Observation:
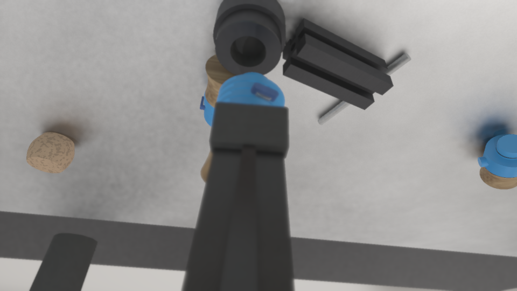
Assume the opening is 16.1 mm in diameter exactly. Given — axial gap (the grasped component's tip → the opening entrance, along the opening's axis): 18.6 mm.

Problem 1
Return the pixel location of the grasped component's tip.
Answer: [253, 86]
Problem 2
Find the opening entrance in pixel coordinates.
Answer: [248, 52]
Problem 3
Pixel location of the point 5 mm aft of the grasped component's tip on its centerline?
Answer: [252, 94]
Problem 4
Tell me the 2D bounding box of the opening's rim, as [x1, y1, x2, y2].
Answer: [230, 36, 266, 67]
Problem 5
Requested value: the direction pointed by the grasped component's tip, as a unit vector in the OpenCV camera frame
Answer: [0.10, -0.82, 0.57]
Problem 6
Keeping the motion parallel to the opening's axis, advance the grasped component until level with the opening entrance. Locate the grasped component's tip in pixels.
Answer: [255, 57]
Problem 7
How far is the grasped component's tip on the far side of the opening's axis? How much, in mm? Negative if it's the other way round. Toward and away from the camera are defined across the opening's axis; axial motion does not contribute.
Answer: 2.5
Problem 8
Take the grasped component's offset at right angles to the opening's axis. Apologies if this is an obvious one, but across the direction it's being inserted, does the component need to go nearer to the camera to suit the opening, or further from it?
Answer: nearer
